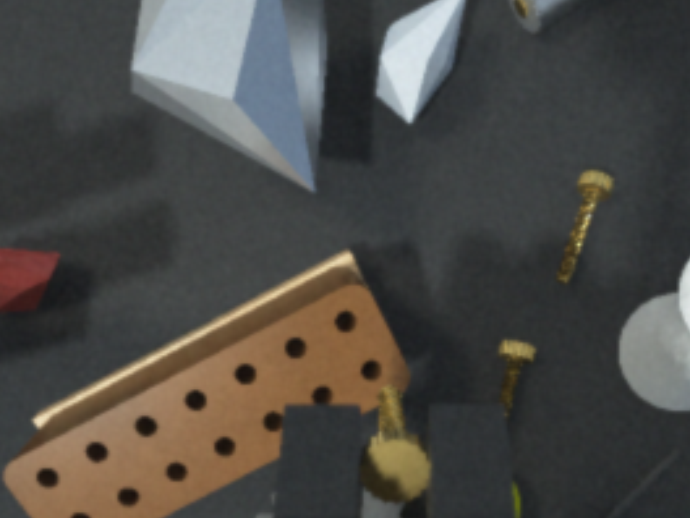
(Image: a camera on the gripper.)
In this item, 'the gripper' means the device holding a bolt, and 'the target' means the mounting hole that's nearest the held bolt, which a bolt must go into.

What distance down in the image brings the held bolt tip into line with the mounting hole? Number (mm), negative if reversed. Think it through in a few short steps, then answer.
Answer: Tip at (389, 396), mounting hole at (346, 321)
Gap along the axis ≈ 64.4 mm
Pushed straight in, it lands at (359, 333)
Its miss has a component of 12.7 px down in the image
Scale that way ≈ 3.5 px/mm
Offset = 12.7 / 3.5 = 3.6 mm
Answer: -3.6
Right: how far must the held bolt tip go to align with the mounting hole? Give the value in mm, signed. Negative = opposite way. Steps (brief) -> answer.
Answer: Tip at (389, 396), mounting hole at (346, 321)
Gap along the axis ≈ 64.4 mm
Pushed straight in, it lands at (359, 333)
Its miss has a component of 12.7 px right
Scale that way ≈ 3.5 px/mm
Offset = 12.7 / 3.5 = 3.6 mm
Answer: -3.6
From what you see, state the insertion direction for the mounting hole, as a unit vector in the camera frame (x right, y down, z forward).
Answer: [-0.14, -0.35, 0.93]
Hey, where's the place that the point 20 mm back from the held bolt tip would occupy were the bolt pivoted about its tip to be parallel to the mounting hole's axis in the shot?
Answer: (404, 426)
